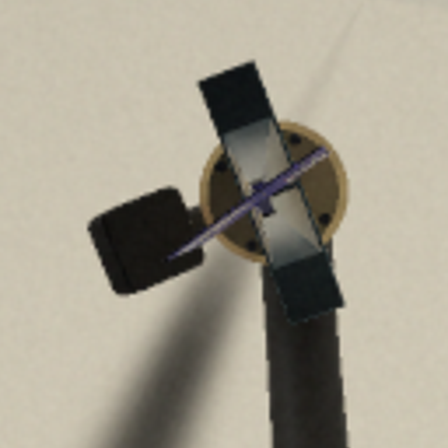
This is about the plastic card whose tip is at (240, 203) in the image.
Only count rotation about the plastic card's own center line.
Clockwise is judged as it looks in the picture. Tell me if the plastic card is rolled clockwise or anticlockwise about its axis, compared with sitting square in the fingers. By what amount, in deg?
anticlockwise, 15.6°
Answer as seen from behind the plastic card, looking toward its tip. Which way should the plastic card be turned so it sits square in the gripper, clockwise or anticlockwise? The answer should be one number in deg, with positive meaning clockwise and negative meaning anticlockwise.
-15.6
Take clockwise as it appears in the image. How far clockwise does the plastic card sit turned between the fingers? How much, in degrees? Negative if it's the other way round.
-15.6
